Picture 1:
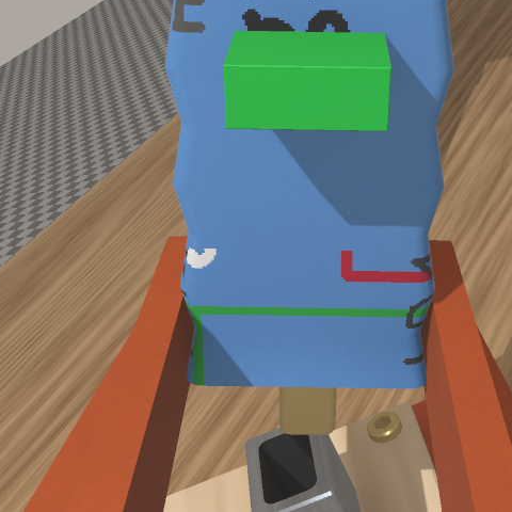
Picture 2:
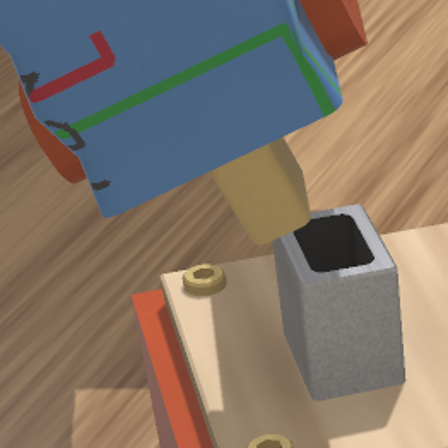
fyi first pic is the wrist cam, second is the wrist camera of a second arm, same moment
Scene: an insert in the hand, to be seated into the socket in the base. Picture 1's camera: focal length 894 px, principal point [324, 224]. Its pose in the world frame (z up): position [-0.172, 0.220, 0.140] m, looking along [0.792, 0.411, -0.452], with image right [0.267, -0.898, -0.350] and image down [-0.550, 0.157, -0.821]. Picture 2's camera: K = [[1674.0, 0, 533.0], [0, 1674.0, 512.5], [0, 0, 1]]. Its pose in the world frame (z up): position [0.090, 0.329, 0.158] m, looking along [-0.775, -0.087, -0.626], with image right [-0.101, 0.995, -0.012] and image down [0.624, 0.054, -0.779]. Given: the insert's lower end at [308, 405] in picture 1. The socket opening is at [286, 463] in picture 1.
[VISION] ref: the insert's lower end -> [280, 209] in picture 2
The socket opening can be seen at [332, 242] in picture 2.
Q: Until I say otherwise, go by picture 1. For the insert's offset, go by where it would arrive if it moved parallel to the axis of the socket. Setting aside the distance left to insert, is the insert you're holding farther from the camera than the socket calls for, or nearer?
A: Farther

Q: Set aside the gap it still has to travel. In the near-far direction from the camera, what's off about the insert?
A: It's too far from the camera.

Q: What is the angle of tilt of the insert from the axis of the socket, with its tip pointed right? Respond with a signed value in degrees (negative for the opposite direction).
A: -20.5

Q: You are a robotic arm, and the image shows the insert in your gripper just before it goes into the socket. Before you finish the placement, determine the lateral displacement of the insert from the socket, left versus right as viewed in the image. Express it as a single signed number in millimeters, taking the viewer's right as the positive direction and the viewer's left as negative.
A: +6.6 mm

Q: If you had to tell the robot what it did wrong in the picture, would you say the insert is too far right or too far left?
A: I'd say it's too far right.

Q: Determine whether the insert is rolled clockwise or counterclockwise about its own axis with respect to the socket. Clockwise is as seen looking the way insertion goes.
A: Clockwise

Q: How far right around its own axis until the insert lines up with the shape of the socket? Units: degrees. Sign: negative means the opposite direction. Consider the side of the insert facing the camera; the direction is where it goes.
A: +8.5
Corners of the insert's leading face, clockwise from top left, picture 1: [284, 377], [333, 378], [334, 435], [280, 434]
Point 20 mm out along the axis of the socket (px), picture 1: [231, 360]
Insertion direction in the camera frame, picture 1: [0.35, 0.82, 0.45]
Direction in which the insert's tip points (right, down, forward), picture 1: [-0.02, 0.88, 0.47]
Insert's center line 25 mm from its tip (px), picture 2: [174, 31]
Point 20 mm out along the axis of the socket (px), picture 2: [317, 92]
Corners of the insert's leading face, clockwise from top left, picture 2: [249, 197], [302, 172], [311, 222], [256, 248]
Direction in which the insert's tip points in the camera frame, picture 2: [0.37, 0.67, 0.65]
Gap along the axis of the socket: 6.8 mm
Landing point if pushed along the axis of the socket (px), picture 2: [286, 259]
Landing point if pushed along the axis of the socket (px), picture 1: [324, 439]
